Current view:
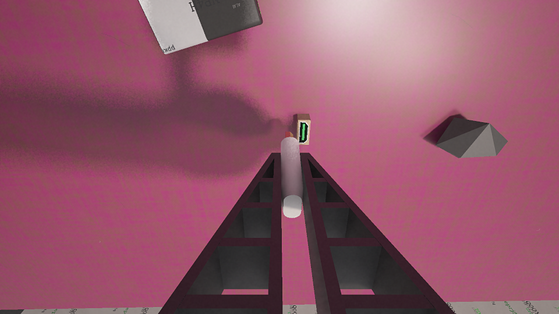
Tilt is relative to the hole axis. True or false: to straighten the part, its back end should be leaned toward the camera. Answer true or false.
true
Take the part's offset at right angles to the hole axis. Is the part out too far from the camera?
No
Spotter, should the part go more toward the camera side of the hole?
No
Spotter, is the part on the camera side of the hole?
Yes
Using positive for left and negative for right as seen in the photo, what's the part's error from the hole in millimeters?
+9.4 mm
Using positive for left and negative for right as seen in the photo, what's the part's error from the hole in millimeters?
+9.4 mm
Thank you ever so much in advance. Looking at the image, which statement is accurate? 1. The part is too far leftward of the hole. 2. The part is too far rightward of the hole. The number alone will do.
1
